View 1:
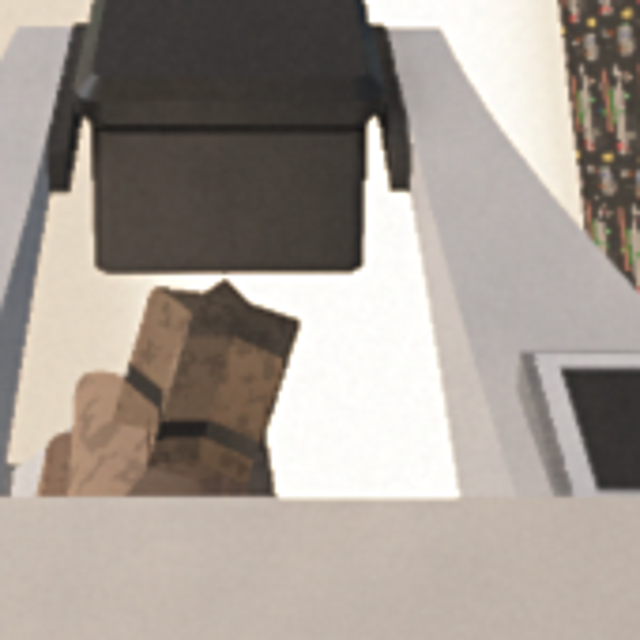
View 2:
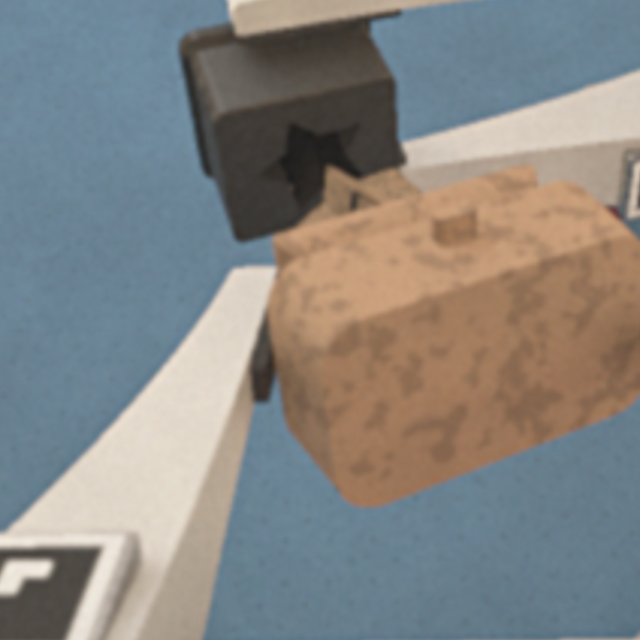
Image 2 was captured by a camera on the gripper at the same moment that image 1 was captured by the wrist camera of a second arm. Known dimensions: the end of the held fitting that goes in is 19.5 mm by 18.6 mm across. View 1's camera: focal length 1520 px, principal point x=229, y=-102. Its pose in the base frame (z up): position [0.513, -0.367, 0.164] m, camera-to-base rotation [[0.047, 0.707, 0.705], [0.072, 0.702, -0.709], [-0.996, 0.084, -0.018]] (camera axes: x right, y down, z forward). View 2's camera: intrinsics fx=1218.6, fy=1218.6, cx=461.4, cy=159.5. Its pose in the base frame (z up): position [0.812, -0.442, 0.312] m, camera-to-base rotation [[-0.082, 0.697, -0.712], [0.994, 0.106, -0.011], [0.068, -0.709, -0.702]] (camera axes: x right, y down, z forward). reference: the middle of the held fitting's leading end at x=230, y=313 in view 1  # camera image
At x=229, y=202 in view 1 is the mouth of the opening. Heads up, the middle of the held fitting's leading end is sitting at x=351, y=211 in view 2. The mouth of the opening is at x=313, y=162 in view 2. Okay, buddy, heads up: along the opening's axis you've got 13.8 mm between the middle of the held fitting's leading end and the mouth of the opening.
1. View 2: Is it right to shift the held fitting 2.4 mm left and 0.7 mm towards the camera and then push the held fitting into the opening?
No. Tilt the held fitting's tail end 10° left and 14° away from the camera, pivoting on its tip. Turn it 3° counterclockwise, as seen from its tail end. Then make that move, and guide it straight in.
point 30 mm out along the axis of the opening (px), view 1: x=229, y=412
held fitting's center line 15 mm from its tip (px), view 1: x=197, y=422
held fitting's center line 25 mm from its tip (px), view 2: x=414, y=280
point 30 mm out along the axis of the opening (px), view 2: x=366, y=284
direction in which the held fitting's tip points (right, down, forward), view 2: [-0.45, -0.37, 0.81]
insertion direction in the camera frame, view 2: [-0.35, -0.62, 0.70]
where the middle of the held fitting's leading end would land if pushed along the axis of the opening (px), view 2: x=327, y=159
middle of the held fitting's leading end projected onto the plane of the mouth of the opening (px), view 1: x=230, y=214

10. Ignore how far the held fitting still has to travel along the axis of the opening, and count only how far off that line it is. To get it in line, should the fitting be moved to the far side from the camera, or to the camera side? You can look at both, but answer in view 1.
To the far side from the camera, 2.5 mm.
